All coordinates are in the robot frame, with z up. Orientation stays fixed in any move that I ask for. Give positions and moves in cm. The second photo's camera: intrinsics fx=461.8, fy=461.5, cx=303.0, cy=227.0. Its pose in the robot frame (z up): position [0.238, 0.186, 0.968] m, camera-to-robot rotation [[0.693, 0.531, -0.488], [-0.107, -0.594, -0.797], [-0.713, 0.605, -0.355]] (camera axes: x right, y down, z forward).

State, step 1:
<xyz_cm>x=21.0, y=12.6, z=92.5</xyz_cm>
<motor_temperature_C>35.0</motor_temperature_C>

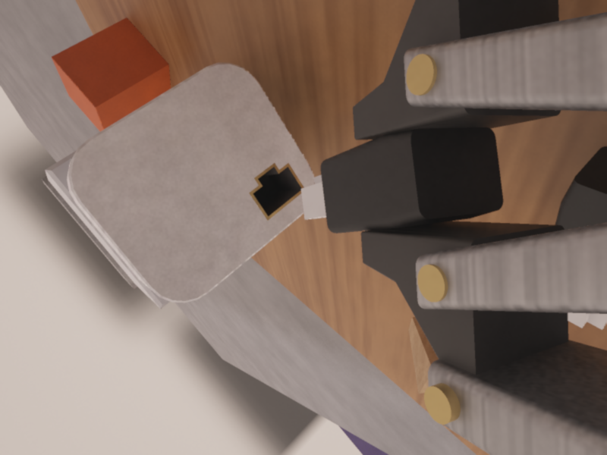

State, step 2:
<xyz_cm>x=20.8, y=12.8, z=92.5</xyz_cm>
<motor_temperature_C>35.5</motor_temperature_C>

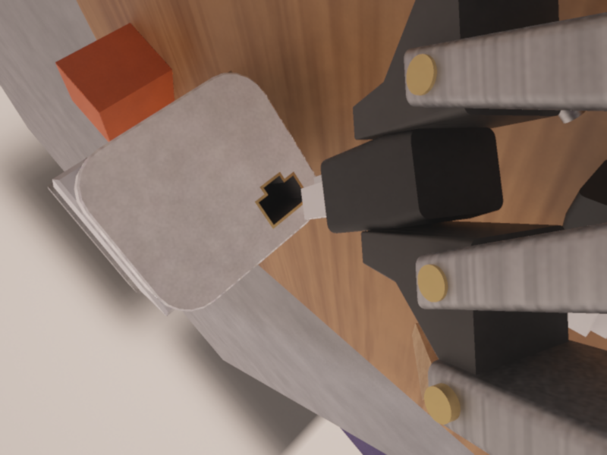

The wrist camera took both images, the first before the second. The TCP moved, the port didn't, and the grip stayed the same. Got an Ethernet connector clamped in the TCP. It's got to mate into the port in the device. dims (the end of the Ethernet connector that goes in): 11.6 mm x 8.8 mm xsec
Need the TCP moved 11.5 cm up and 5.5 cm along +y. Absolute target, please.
x=20.8, y=18.3, z=104.0
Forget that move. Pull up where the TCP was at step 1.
x=21.0, y=12.6, z=92.5
